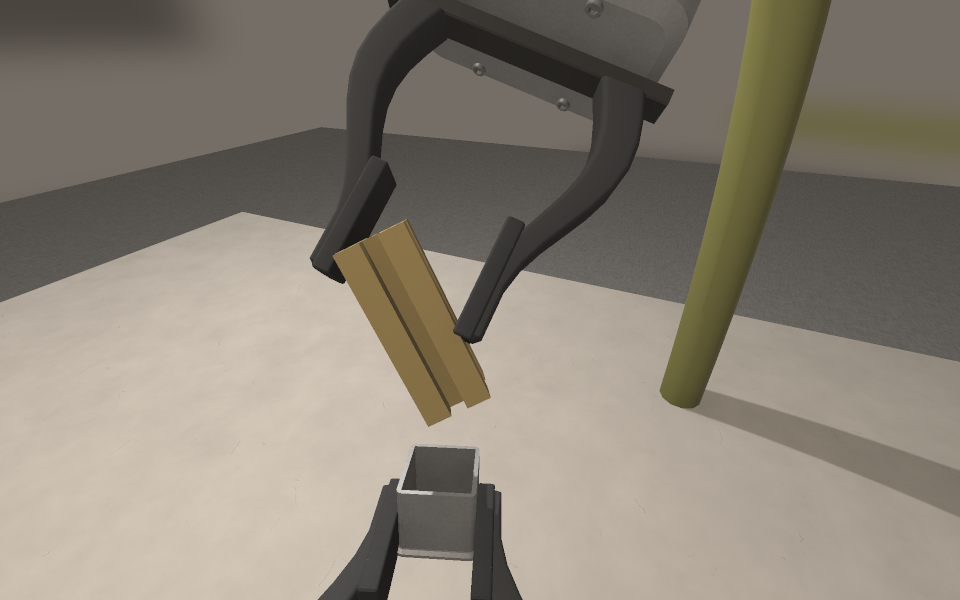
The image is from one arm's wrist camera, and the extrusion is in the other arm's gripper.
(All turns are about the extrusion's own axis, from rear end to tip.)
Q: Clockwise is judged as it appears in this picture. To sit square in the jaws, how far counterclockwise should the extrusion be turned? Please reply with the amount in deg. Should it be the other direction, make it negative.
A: -22
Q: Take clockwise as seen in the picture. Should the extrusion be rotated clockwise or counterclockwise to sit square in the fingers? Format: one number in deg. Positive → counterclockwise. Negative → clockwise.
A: -22
